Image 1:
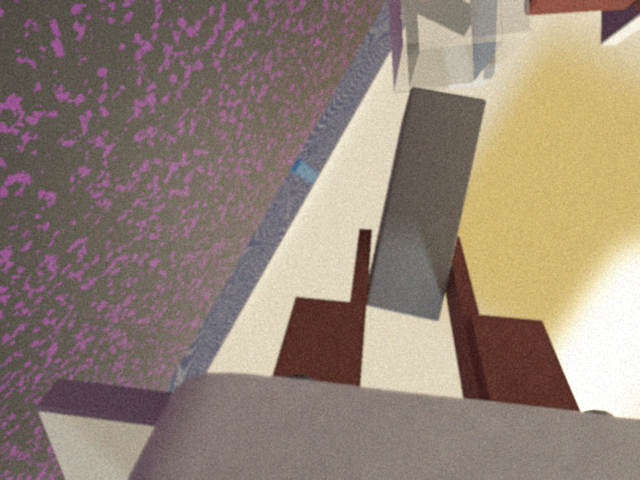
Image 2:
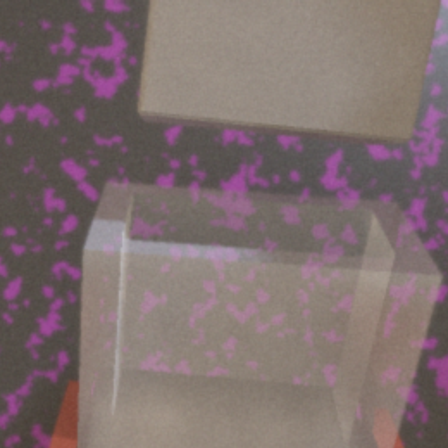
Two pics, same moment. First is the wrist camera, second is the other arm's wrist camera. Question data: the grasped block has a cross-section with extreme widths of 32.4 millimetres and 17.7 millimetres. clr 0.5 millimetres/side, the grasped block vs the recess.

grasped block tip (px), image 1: [438, 111]
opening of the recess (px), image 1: [449, 68]
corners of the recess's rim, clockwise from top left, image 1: [420, 49], [504, 40], [472, 82], [408, 89]
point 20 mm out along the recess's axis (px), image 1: [453, 144]
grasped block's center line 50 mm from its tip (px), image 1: [399, 295]
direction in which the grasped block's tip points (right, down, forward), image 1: [0.20, -0.98, -0.02]
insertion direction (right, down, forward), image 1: [-0.06, -1.00, -0.04]
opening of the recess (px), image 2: [253, 223]
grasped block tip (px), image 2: [265, 131]
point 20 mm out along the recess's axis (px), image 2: [277, 59]
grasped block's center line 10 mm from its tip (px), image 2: [279, 46]
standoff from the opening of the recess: 11.0 mm
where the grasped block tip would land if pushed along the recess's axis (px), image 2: [253, 214]
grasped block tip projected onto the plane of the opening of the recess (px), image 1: [436, 69]

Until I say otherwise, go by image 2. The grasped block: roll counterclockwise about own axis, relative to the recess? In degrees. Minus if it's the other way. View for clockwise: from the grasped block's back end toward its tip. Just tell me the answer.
0

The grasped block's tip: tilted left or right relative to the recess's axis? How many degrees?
left, 1 deg

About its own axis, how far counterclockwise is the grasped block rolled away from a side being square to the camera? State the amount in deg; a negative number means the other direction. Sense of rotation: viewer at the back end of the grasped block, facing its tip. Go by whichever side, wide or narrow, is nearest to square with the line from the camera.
5

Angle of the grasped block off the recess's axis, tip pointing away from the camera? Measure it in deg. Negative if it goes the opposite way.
-16

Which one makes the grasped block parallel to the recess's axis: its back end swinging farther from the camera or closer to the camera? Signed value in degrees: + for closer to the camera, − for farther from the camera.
16

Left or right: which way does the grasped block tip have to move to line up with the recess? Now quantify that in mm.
right, 0.3 mm

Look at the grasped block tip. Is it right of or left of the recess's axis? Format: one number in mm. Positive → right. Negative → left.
-0.3

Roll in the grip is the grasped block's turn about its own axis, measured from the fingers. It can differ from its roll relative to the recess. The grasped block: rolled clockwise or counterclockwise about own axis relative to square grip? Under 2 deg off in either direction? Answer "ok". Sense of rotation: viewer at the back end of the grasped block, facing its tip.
ok

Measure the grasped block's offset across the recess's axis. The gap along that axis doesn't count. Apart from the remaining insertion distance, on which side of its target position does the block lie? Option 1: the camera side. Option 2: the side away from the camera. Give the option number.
2

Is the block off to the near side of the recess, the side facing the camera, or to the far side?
far
